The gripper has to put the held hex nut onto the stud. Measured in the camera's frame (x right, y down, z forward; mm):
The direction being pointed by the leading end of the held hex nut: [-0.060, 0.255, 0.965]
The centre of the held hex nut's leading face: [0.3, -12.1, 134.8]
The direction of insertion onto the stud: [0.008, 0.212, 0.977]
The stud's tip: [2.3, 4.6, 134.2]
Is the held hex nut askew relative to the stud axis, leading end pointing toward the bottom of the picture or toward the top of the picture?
Down

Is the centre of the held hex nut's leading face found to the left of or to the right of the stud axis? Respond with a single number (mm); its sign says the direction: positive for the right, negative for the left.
-2.0

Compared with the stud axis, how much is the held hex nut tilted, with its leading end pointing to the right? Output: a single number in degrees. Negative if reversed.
-4

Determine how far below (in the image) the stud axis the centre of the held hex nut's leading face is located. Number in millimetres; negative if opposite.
-16.5
